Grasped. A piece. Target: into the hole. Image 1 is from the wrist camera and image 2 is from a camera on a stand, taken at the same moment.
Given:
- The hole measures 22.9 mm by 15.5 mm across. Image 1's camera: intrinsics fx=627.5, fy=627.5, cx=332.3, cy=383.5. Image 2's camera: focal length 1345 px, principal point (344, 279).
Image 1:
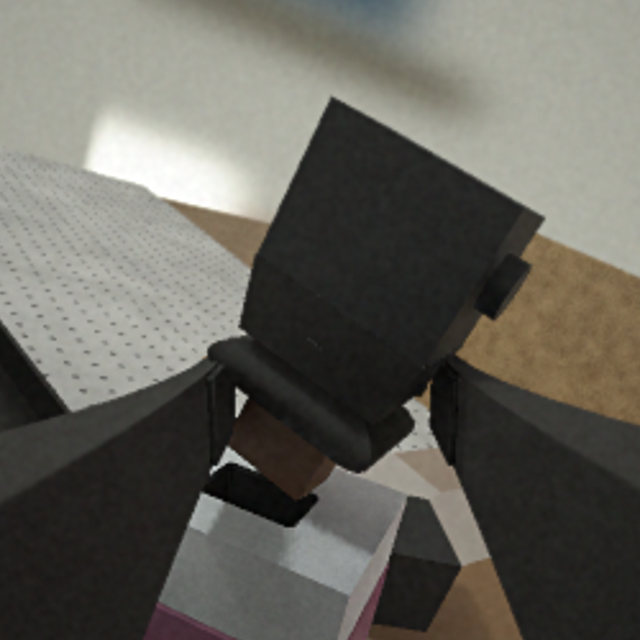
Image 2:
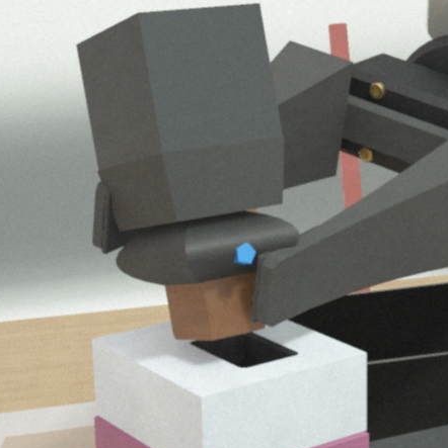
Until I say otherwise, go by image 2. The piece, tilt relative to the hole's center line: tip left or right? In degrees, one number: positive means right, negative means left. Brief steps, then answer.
Tip at (219, 334)
50 mm back along its center line: (183, 129)
If it were straight, that would be at (213, 129)
The difference has a component of 30.5 px left
At about 4.28 px/mm, that's 30.5 / 4.28 = 7.1 mm
Its back end leans asin(7.1 / 50) = 8° that way, so its tip points right
So: +8
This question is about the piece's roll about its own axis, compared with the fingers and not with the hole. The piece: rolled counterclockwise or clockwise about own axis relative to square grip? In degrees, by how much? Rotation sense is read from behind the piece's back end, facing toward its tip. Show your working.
Across its tip, its midline runs from (193, 340) to (245, 328)
Square in the fingers, that would run from (202, 339) to (236, 329)
So it's rolled about 28° clockwise
So: 28° clockwise
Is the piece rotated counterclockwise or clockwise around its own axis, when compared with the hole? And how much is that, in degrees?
5° clockwise
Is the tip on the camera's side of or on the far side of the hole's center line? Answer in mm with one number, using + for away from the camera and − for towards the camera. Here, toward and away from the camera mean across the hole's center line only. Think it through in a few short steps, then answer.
Image 2: tip at (219, 334), hole at (243, 348)
Image 1: tip at (276, 463), hole at (258, 492)
Let g be the gap along the axis, d the offset away from image 2's camera, and s the offset to the right in image 2
s ≈ -5.7 mm
In image 2 it looks 3.5 mm out along the axis: 0.94 g + 0.33 d = 3.5
In image 1 it looks 7.4 mm out along the axis: 0.87 g - 0.4 d - 0.29 s = 7.4
Solving: g = 5.0 mm, d = -3.6 mm
So: -3.6
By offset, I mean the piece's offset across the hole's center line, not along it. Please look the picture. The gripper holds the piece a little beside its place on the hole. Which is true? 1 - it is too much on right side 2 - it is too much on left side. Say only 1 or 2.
2
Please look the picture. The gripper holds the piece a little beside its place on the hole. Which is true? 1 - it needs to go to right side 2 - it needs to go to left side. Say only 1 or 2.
1
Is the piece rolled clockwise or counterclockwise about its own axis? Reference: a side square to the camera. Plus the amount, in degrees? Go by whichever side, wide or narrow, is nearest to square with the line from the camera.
25° counterclockwise
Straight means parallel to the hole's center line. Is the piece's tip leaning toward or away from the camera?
It's leaning toward the camera.
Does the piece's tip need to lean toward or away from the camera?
It needs to lean away from the camera.
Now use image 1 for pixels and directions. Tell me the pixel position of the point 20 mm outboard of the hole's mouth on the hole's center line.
(276, 412)
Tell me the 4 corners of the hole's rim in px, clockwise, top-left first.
(197, 487), (231, 463), (316, 497), (290, 526)
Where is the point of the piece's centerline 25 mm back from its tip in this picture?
(324, 376)
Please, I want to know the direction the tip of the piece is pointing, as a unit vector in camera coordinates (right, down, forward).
[-0.46, 0.80, 0.38]
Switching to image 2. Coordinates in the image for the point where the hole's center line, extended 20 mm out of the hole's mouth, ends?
(241, 269)
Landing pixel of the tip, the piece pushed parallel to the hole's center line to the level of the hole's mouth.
(220, 353)
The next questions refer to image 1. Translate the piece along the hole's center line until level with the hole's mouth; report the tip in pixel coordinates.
(271, 481)
